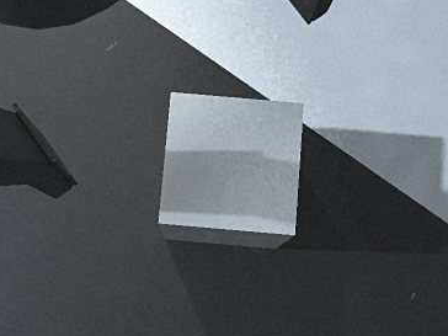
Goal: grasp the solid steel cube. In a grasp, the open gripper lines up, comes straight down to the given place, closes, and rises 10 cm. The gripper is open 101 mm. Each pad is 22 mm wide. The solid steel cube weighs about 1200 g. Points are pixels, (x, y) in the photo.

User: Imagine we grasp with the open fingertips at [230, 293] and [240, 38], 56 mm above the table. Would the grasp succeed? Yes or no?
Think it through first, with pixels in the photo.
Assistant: Way in: clear.
Between the pads: nothing. They close 3 mm short of it.
Answer: No
